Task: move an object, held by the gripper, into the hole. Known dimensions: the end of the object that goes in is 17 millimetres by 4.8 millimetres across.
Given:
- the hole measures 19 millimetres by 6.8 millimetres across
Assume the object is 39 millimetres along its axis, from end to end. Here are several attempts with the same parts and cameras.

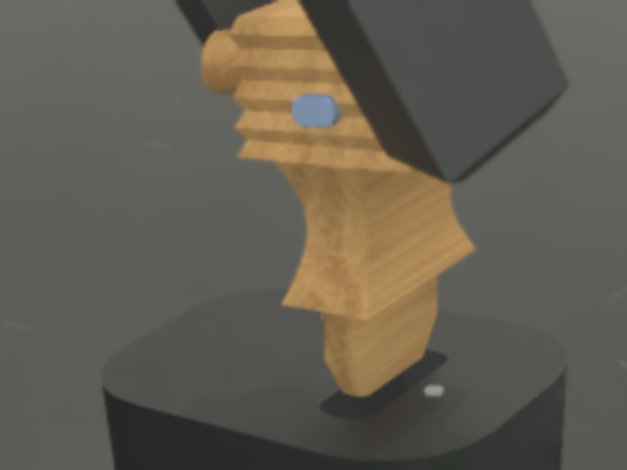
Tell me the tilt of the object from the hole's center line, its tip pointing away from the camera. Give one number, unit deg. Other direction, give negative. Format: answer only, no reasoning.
0
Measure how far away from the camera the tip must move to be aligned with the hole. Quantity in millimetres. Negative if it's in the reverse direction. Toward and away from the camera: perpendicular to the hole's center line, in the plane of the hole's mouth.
0
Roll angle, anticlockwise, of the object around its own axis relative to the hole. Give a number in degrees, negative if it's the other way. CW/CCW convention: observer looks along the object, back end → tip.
0
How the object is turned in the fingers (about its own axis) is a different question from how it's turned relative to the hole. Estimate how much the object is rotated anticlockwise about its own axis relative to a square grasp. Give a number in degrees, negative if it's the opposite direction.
30
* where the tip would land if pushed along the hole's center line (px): [382, 383]

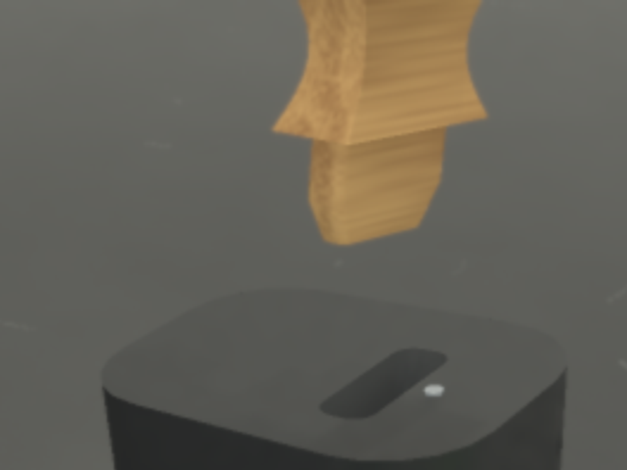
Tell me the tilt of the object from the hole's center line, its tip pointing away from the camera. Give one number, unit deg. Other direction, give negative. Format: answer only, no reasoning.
-5
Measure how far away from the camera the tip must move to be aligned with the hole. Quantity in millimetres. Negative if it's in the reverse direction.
-3
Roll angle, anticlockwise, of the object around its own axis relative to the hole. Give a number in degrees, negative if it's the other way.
-9
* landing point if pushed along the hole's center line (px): [374, 371]

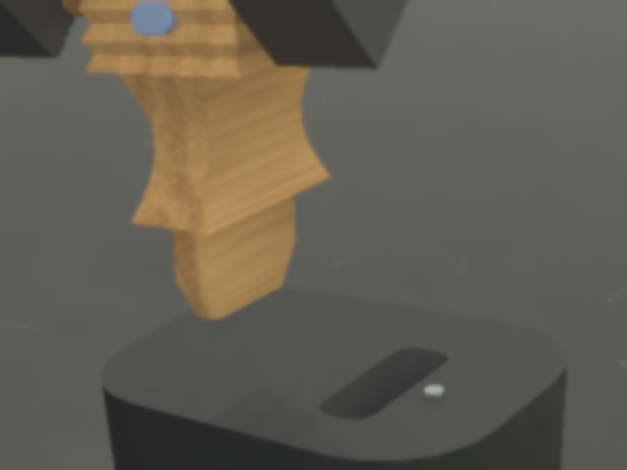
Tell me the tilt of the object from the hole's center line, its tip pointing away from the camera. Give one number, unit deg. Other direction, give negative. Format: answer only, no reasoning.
-2
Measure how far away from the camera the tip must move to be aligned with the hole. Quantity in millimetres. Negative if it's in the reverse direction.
-2
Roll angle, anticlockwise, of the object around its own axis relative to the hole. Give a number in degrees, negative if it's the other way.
0
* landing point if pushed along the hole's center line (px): [246, 385]

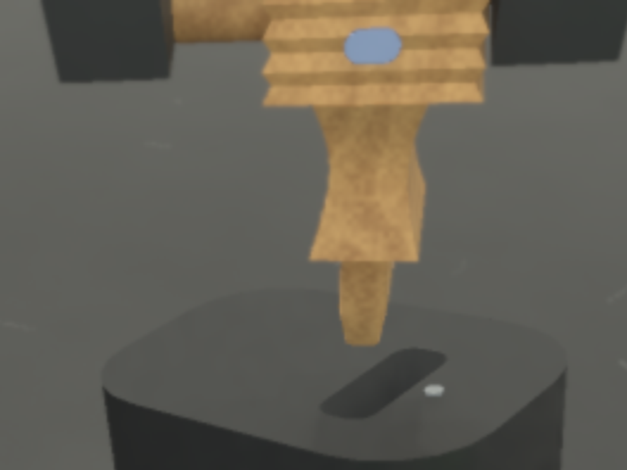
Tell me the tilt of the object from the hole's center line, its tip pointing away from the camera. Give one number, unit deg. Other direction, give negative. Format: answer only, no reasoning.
2
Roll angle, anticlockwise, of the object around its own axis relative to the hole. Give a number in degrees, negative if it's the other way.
29
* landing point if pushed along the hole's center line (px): [367, 383]

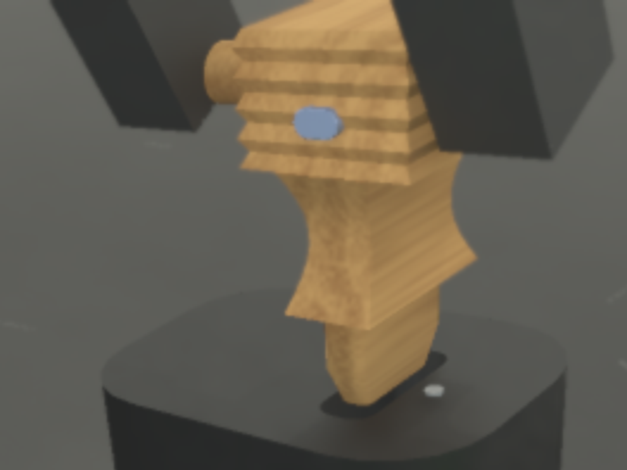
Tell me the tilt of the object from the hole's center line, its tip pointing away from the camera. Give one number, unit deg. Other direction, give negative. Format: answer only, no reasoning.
0
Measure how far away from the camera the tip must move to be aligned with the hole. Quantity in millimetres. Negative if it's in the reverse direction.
0
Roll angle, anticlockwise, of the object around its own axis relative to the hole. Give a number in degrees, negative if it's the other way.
0
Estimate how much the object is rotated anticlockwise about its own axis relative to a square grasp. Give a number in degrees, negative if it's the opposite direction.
0
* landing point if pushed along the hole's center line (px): [384, 382]

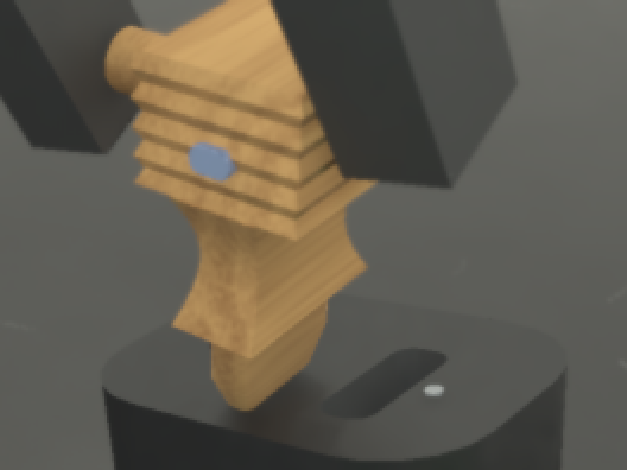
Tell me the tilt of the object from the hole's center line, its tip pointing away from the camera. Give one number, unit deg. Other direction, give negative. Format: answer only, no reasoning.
11
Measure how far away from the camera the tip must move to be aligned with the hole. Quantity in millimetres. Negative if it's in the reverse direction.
-1
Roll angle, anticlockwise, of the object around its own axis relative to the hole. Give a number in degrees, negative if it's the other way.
0
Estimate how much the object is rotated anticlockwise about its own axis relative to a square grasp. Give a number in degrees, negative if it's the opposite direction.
-1
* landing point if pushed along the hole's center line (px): [269, 388]

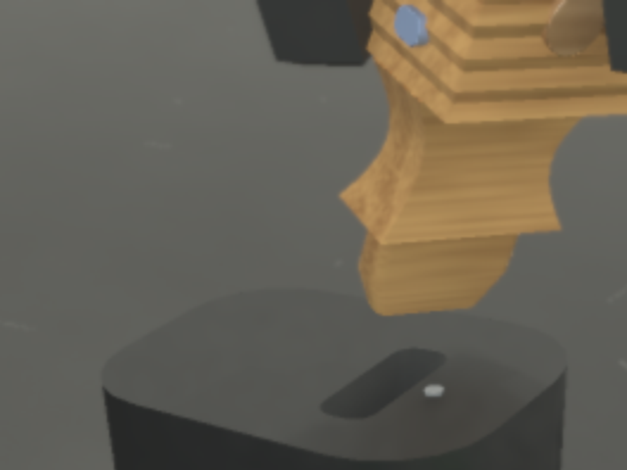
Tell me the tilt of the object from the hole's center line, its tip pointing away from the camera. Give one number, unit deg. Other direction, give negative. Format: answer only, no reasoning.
9
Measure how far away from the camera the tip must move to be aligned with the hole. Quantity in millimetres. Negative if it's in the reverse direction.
-7
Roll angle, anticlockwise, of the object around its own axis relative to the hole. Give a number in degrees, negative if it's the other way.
-31
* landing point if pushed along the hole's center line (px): [422, 355]

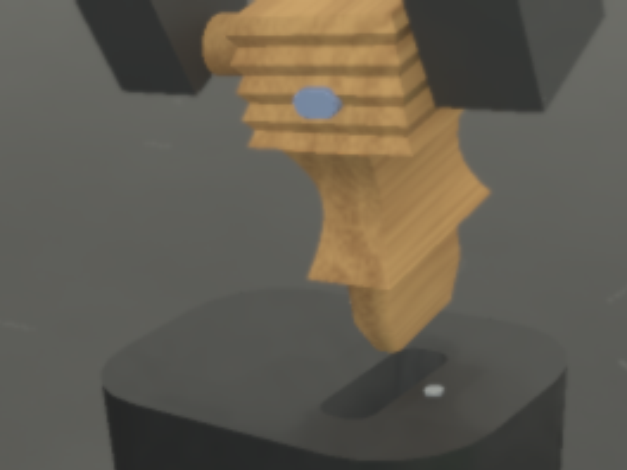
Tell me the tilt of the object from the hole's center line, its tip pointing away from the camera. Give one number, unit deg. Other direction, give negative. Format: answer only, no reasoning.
8
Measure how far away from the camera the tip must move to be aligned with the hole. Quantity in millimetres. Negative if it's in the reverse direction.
-9
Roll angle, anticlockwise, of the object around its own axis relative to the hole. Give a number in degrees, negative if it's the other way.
0
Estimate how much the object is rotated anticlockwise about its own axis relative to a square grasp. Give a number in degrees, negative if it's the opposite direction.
0
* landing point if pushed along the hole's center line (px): [413, 346]
